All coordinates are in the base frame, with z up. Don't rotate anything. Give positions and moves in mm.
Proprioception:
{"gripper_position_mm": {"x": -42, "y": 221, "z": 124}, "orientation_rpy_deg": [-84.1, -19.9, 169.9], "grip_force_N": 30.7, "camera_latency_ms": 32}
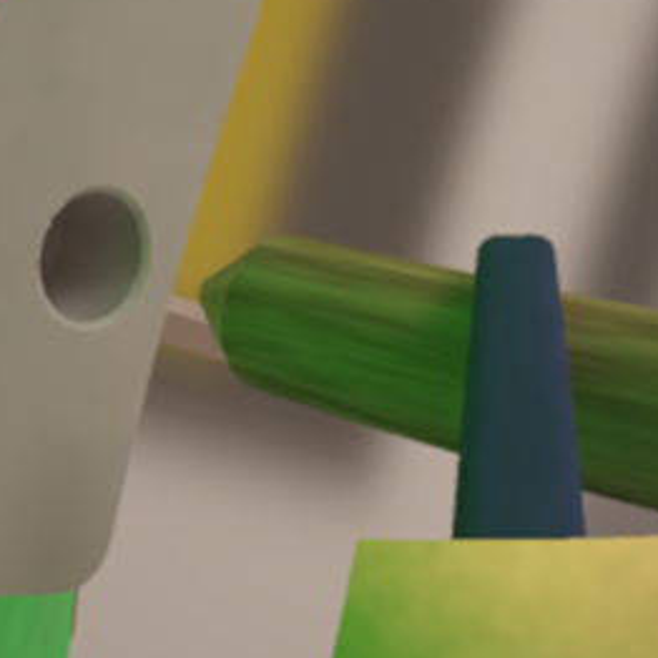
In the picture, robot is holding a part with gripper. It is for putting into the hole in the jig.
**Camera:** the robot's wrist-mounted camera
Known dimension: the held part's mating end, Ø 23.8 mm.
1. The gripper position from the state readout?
{"x": -42, "y": 221, "z": 124}
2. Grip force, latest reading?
30.7 N
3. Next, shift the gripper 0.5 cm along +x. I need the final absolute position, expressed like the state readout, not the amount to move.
{"x": -37, "y": 221, "z": 124}
